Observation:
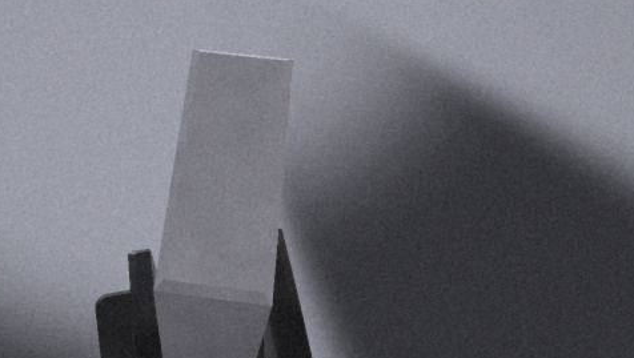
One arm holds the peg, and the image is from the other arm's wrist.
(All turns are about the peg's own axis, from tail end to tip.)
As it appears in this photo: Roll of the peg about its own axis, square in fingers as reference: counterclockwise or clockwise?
Clockwise
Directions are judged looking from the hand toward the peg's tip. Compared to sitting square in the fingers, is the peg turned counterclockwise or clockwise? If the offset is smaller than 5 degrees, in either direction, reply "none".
Counterclockwise
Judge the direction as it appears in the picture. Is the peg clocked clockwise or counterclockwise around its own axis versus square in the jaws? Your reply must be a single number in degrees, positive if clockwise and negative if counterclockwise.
15.5
